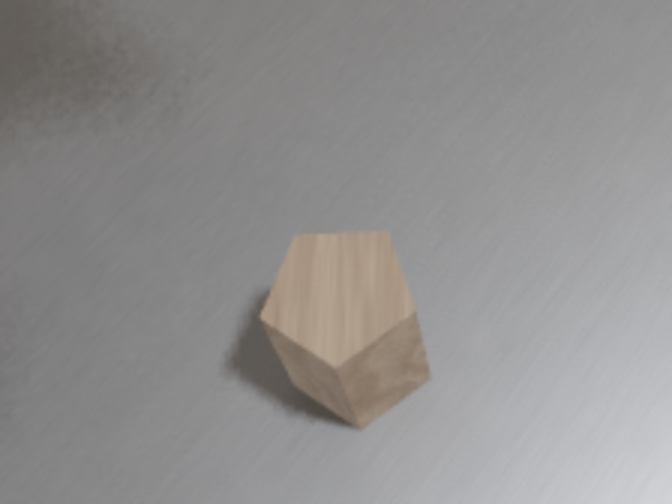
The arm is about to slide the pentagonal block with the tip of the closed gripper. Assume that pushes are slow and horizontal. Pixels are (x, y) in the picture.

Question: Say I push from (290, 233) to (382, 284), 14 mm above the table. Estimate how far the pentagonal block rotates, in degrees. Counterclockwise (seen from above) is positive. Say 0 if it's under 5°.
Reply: -17

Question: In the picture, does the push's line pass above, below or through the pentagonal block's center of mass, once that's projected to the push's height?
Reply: Above it

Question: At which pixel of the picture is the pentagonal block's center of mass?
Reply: (352, 328)

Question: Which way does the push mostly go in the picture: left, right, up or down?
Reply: right
